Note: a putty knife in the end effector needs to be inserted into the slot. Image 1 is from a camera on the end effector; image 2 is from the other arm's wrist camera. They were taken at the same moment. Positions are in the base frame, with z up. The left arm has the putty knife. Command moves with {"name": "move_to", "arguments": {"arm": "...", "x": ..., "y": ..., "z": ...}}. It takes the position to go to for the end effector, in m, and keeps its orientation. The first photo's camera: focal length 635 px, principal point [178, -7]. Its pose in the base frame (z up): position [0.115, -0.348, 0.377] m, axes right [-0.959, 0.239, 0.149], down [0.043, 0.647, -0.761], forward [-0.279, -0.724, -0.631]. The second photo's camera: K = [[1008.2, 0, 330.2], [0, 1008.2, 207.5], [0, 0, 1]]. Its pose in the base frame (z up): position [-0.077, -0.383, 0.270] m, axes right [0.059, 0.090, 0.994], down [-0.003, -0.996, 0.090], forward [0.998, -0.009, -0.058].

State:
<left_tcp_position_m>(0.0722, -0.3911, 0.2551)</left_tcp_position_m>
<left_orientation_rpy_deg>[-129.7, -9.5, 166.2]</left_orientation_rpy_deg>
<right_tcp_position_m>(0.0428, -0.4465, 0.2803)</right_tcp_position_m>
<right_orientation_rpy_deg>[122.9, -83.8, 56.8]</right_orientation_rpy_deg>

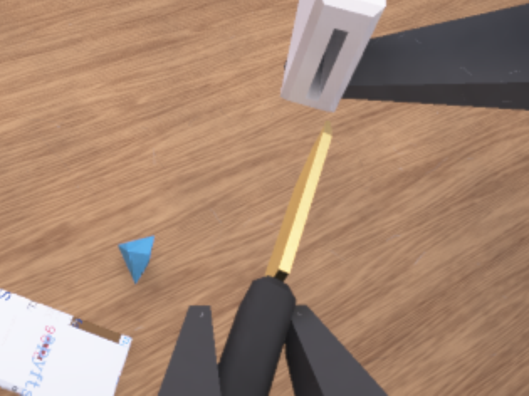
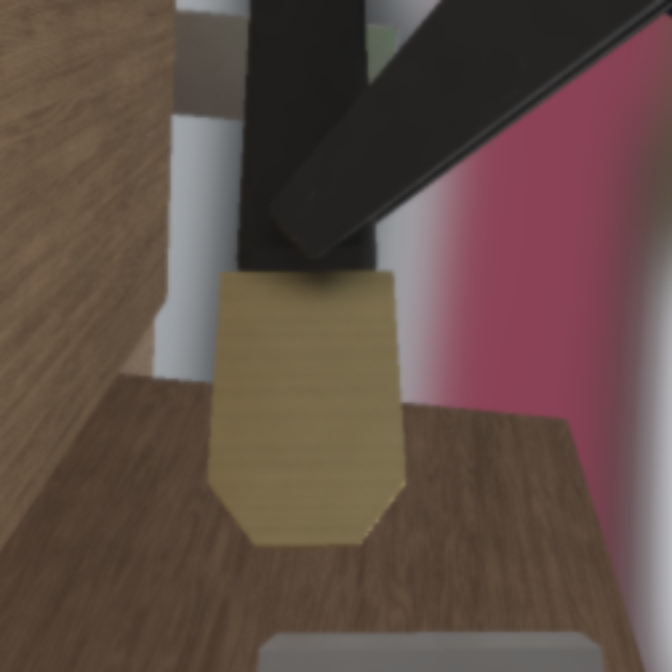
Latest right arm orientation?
[122.9, -83.8, 56.8]
